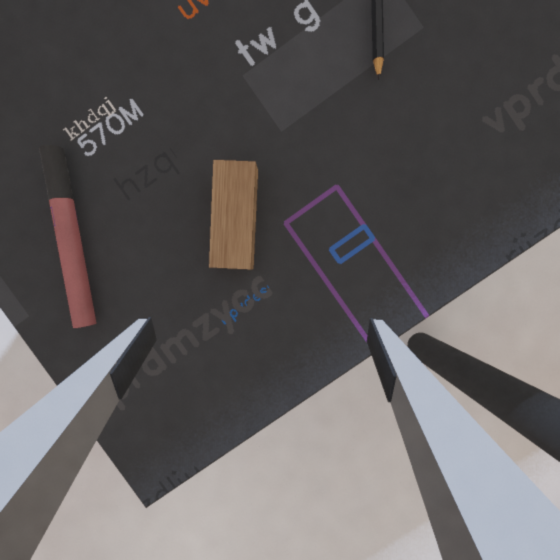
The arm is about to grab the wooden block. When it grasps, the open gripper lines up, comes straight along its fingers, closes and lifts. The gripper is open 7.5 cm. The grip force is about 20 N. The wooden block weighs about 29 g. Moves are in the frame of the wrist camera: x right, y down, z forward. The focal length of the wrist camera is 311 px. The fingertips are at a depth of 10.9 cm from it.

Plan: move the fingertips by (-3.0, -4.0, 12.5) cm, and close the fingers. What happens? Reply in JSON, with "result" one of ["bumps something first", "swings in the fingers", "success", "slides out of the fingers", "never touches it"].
{"result": "success"}
